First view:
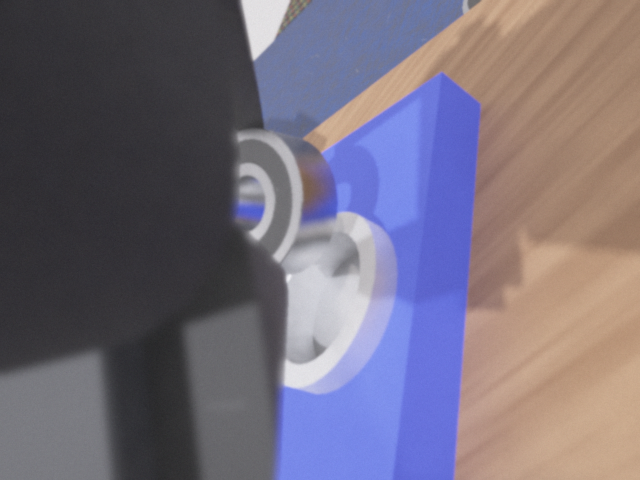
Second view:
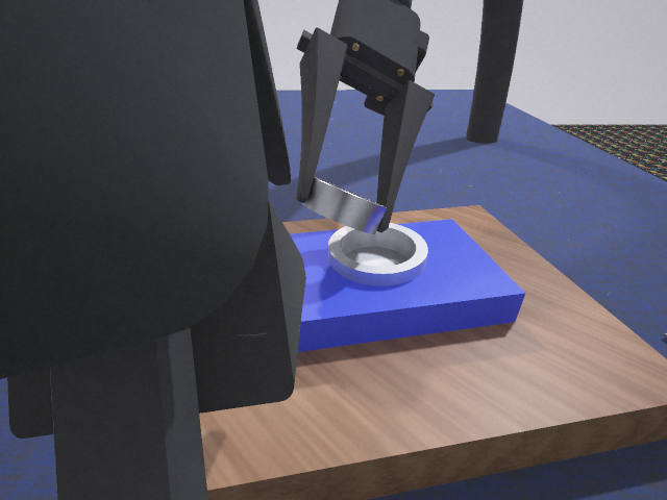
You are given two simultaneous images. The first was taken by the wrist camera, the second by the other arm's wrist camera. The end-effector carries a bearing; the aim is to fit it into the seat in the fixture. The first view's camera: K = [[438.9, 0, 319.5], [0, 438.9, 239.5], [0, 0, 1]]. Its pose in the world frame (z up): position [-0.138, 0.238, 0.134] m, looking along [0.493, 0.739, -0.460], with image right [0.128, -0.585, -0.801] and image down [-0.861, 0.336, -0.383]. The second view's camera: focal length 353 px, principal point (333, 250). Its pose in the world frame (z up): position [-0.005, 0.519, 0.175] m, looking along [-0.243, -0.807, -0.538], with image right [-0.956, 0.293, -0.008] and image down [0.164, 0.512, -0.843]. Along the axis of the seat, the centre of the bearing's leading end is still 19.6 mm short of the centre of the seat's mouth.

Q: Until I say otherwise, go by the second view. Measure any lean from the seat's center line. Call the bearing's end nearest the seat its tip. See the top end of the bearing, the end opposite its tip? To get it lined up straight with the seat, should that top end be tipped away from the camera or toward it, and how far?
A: Toward the camera, 23 degrees.
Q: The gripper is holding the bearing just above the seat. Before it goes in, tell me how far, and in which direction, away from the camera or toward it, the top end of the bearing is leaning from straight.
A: 23 degrees, away from the camera
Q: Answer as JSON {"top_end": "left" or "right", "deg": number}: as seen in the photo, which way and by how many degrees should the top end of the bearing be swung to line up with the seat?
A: {"top_end": "left", "deg": 21}
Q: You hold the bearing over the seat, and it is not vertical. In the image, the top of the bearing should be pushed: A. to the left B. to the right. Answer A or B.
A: A
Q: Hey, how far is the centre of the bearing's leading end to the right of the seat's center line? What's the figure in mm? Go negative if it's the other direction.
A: -23.1
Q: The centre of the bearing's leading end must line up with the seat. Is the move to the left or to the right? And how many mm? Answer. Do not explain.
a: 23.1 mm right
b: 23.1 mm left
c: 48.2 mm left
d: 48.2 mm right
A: a
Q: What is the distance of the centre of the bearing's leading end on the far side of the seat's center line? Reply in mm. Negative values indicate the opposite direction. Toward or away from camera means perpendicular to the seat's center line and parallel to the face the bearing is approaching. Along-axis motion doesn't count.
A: -4.6
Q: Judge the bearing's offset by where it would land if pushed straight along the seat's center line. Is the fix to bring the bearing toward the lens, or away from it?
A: Away from the lens, 4.6 mm.
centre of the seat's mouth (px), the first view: (314, 294)
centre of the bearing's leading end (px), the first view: (282, 206)
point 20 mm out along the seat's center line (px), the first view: (261, 273)
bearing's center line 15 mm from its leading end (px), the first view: (248, 203)
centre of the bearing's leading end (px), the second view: (338, 218)
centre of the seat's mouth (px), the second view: (377, 244)
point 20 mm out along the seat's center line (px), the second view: (379, 214)
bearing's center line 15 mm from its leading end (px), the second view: (349, 193)
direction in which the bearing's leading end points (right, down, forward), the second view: [-0.38, 0.90, 0.19]
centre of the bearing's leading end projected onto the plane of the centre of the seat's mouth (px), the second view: (338, 247)
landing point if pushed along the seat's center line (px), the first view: (330, 229)
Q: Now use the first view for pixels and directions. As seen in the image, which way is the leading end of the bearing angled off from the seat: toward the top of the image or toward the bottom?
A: top
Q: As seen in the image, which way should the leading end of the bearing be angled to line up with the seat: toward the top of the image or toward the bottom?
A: bottom
